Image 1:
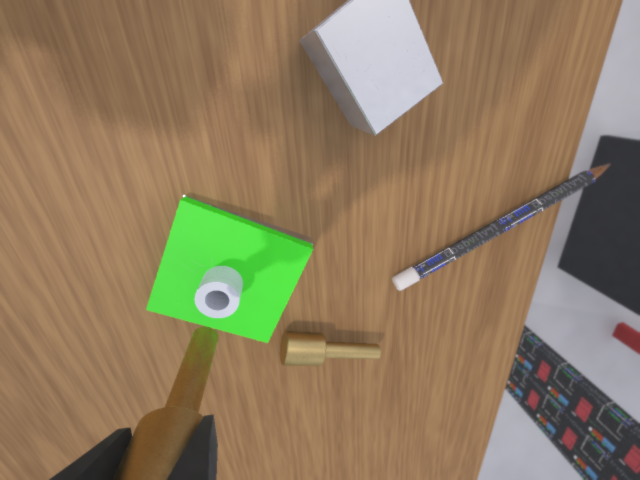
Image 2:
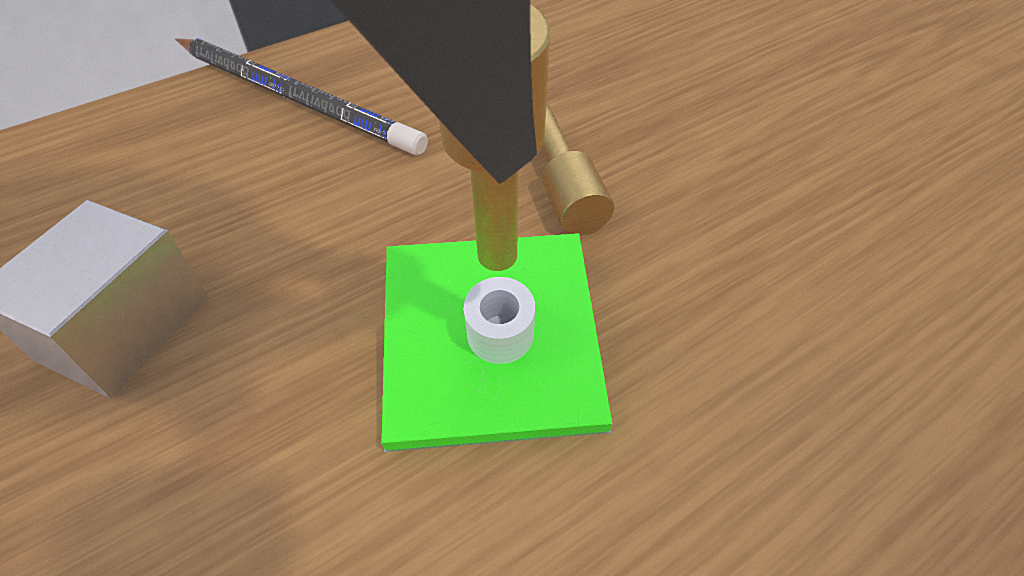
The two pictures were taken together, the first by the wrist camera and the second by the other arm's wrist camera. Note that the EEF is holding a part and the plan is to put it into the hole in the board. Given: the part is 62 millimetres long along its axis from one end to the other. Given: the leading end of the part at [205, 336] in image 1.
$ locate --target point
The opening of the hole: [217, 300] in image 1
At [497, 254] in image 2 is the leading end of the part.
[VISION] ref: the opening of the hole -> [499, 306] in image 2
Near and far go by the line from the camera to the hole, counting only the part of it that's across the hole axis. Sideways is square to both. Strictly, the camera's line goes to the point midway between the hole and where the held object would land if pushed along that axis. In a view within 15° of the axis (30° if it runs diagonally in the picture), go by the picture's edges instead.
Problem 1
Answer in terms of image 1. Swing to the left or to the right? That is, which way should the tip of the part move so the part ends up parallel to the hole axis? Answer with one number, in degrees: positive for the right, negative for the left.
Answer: 0

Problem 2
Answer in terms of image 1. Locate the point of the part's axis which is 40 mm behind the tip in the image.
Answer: [173, 434]

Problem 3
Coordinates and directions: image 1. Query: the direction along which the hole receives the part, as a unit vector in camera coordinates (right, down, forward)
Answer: [-0.13, -0.40, 0.91]

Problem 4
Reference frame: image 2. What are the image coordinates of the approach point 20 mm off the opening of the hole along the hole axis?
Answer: [497, 265]

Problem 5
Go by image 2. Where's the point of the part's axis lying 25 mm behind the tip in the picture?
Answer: [494, 185]

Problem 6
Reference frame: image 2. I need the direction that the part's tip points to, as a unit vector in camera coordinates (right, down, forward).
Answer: [-0.01, 0.54, 0.84]

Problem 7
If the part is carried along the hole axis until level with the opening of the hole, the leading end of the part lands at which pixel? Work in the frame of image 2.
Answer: [499, 306]

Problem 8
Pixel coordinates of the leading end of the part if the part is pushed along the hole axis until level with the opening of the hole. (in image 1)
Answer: [217, 300]
